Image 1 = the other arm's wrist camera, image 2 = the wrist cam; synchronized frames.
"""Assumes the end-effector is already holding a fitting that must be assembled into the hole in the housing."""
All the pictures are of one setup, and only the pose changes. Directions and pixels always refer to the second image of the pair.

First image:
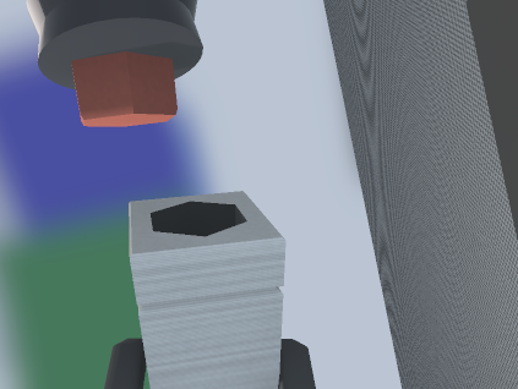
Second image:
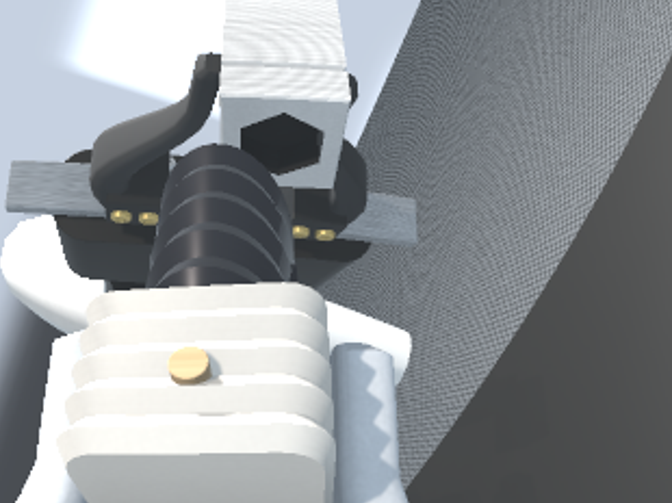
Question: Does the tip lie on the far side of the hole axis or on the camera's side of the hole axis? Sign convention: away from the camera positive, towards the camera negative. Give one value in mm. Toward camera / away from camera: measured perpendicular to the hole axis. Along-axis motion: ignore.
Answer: +0.3

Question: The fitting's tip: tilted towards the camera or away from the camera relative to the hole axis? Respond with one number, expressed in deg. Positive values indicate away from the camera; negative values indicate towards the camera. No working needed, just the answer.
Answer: +14

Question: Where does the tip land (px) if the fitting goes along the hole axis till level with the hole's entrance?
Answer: (232, 146)

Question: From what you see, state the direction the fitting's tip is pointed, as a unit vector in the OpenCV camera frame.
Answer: [0.06, -0.79, 0.60]

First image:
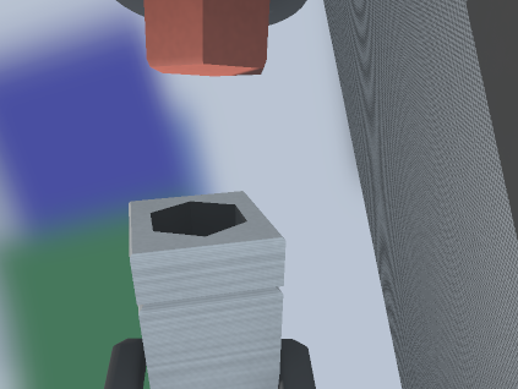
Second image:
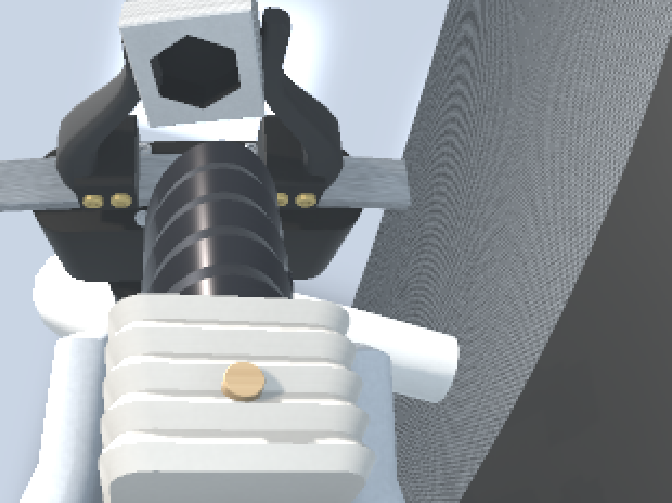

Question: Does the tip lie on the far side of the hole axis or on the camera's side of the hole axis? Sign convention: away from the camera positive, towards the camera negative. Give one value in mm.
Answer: +10.7

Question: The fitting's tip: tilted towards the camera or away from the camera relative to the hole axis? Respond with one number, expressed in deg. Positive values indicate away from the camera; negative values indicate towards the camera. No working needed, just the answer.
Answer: +7

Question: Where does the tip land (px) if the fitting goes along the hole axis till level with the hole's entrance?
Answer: (211, 119)

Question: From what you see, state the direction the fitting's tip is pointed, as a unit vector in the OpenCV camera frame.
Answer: [-0.04, -0.83, 0.56]

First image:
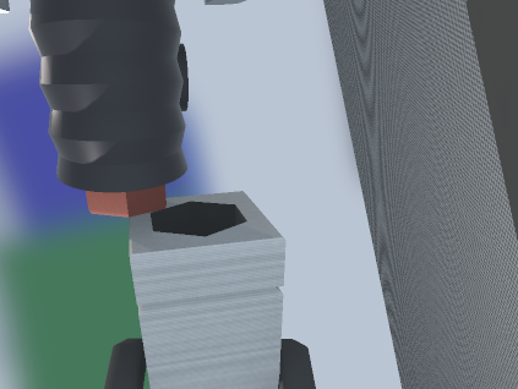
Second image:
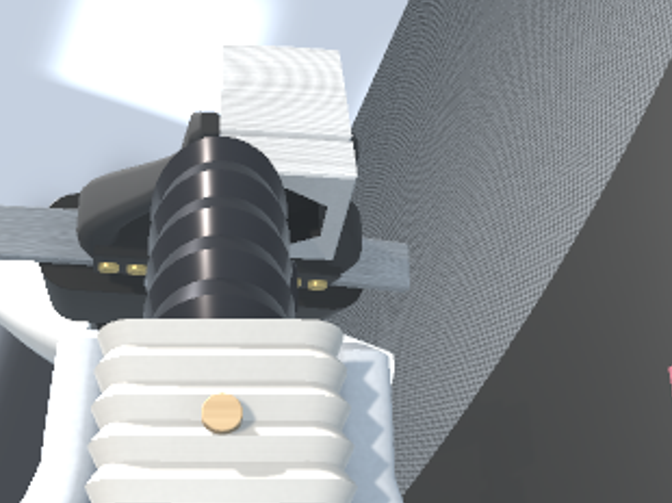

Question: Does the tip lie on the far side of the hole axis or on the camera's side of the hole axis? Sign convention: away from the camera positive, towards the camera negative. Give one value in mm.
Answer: -8.3

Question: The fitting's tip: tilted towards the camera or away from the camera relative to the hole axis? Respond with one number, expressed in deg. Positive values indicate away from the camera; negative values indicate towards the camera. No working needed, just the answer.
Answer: +2

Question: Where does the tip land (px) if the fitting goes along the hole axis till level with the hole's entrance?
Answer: (218, 188)

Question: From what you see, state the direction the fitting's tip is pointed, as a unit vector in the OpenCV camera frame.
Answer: [0.00, -0.89, 0.45]

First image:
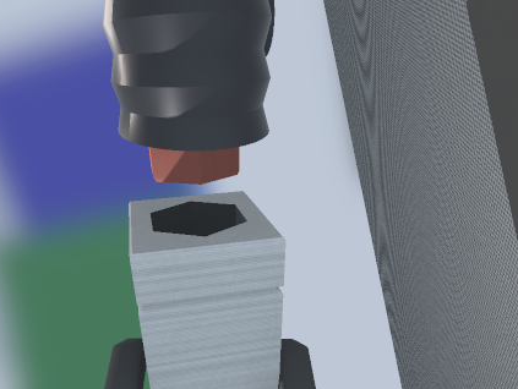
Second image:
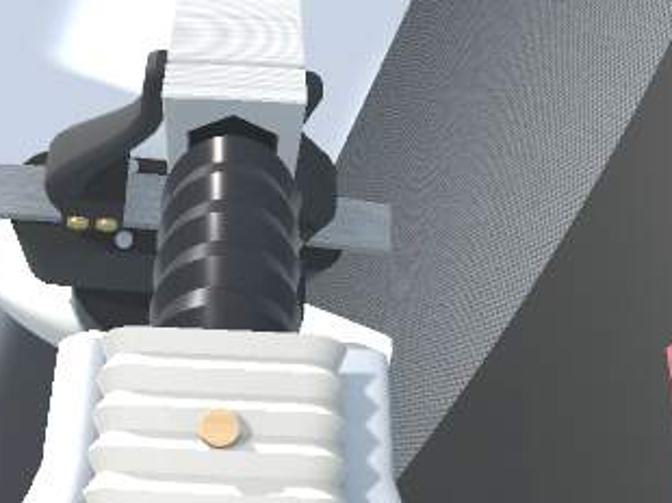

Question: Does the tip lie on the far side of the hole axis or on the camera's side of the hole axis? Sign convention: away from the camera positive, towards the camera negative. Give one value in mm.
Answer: 0.0

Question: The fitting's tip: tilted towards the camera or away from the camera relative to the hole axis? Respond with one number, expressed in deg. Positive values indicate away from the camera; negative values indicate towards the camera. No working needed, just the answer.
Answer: 0

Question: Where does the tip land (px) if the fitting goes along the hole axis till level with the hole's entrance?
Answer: (232, 151)

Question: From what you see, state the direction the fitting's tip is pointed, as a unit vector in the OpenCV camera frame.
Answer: [0.05, -0.92, 0.40]

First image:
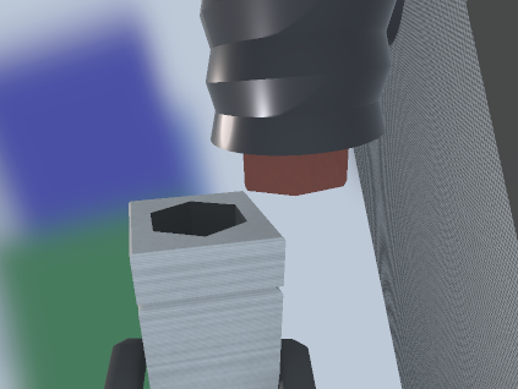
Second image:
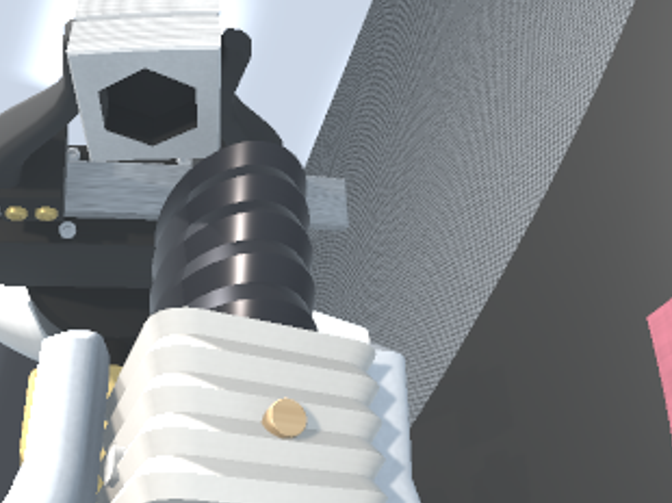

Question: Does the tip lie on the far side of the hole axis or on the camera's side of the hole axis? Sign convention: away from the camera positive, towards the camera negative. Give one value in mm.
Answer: +10.7

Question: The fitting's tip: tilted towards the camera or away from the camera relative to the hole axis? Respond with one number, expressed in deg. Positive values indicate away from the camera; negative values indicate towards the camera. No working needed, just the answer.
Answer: +3

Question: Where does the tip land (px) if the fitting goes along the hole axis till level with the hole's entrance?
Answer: (225, 155)

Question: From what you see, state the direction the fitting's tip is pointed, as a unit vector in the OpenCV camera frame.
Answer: [0.02, -0.89, 0.45]

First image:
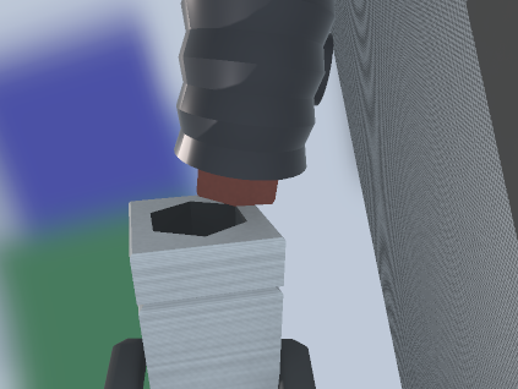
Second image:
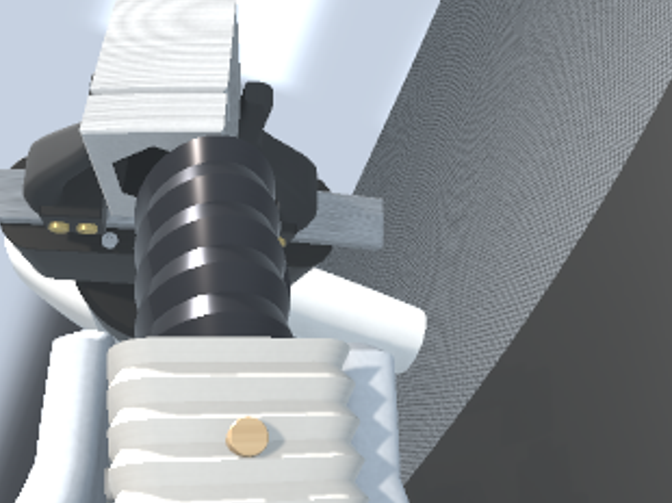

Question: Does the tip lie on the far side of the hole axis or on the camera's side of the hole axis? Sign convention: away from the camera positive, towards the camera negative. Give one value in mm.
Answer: -4.2

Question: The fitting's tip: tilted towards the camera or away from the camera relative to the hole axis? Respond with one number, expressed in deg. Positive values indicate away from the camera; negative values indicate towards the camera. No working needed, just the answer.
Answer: +2

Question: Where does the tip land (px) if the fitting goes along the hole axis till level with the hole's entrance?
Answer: (202, 167)

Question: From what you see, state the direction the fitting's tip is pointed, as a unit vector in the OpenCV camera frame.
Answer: [-0.06, -0.93, 0.35]
